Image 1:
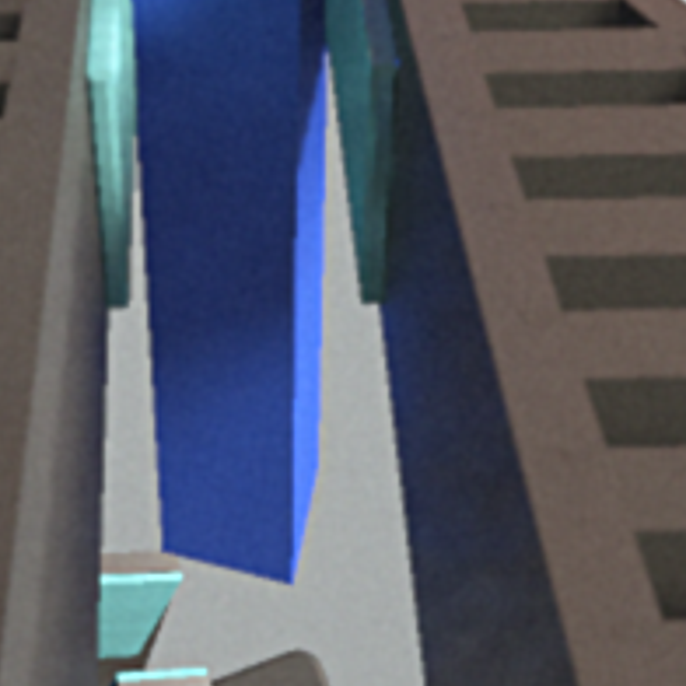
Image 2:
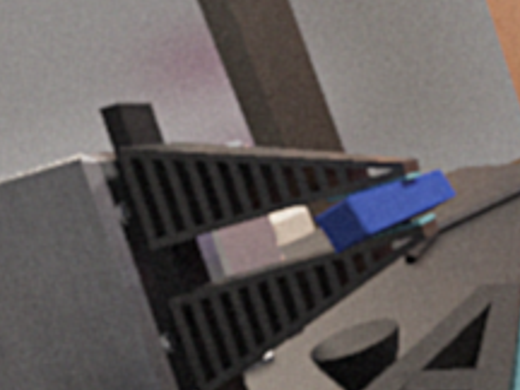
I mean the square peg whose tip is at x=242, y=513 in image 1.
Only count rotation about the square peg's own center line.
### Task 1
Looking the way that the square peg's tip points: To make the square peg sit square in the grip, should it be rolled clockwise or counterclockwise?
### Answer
Counterclockwise

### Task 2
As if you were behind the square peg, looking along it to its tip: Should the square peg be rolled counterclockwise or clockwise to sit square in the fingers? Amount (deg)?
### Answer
Counterclockwise, 15°

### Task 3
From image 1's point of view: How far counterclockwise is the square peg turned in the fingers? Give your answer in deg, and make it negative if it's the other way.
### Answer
-15

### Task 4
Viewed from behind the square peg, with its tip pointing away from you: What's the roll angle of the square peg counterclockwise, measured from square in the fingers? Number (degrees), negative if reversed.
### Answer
-15
